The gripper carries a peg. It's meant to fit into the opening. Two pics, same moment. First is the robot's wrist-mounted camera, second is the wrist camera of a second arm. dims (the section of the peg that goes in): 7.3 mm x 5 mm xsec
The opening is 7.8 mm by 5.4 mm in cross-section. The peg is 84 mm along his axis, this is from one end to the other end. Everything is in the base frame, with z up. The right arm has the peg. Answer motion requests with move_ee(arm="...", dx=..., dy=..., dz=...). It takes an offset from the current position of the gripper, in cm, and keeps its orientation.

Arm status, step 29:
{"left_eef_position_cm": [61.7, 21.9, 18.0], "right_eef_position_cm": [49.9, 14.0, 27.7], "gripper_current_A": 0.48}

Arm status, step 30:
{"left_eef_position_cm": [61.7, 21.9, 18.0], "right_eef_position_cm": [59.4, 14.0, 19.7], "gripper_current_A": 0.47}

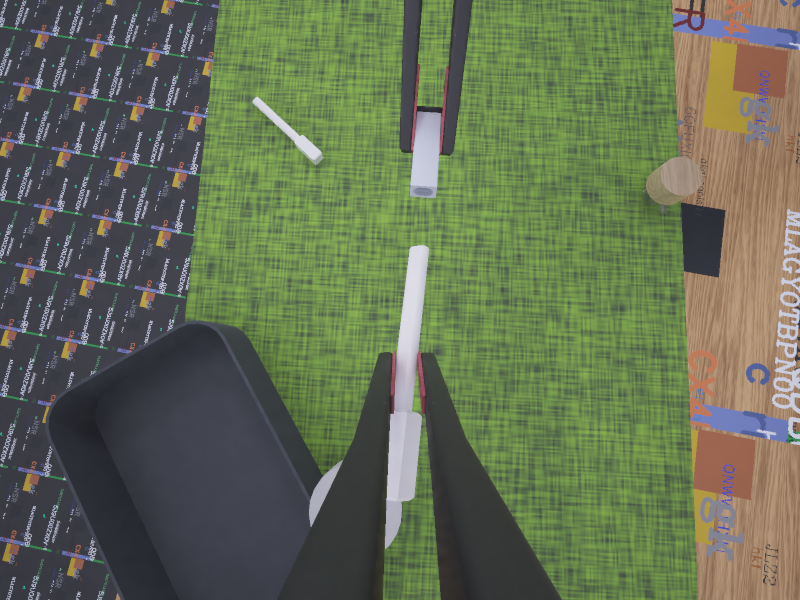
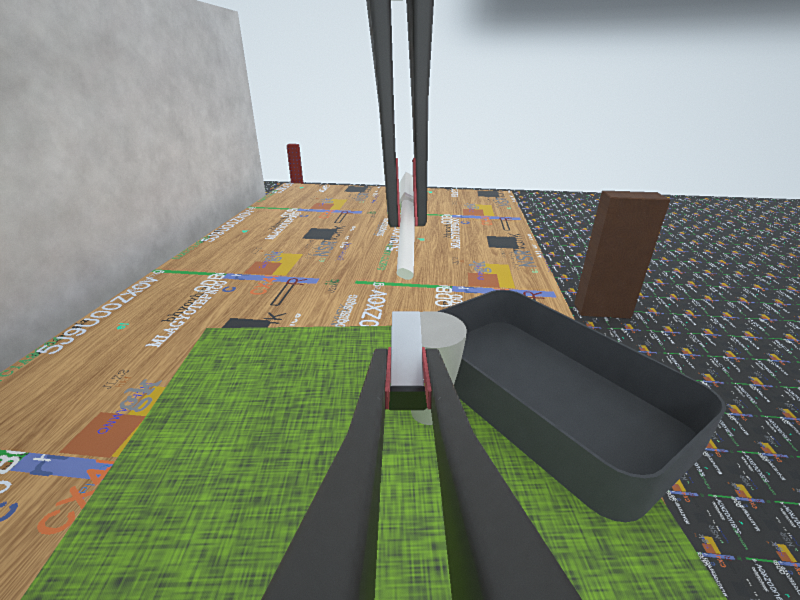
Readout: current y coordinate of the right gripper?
14.0 cm
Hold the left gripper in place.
move_ee(arm="left", dx=0.0, dy=0.0, dz=0.0)
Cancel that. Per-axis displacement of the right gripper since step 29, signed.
[9.5, 0.0, -8.0]
